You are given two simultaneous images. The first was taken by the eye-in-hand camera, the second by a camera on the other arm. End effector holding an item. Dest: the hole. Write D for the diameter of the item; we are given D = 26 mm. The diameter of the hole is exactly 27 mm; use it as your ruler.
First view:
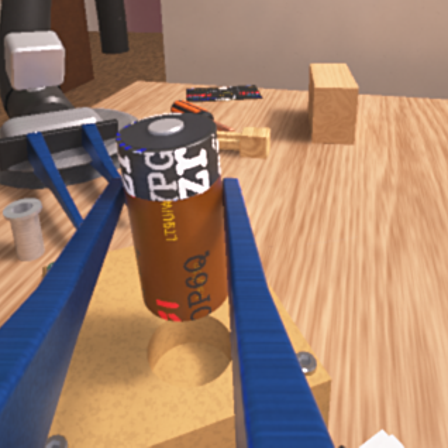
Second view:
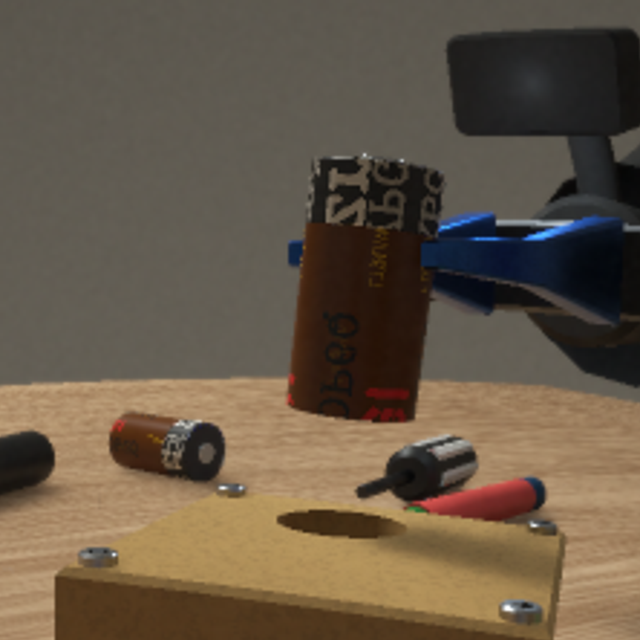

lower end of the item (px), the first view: (186, 287)
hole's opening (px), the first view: (190, 346)
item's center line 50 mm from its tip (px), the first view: (166, 129)
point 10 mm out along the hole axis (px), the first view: (188, 321)
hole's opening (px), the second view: (341, 523)
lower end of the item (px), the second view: (350, 412)
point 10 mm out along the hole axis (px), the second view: (345, 475)
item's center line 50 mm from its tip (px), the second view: (379, 165)
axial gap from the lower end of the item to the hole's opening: 22.9 mm
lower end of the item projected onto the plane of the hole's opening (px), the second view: (342, 523)
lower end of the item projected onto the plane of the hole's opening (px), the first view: (190, 347)
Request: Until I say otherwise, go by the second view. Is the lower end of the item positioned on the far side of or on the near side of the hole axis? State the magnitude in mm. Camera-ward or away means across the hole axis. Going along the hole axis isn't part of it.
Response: far side, 0.2 mm
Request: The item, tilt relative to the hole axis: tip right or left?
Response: left
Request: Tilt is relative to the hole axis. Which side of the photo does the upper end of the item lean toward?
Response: The right.
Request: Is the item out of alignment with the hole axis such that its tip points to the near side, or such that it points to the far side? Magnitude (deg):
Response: far side, 1.6°
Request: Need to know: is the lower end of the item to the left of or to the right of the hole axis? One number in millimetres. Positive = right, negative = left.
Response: +0.1
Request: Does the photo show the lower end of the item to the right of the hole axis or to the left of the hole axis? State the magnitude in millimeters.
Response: right, 0.1 mm
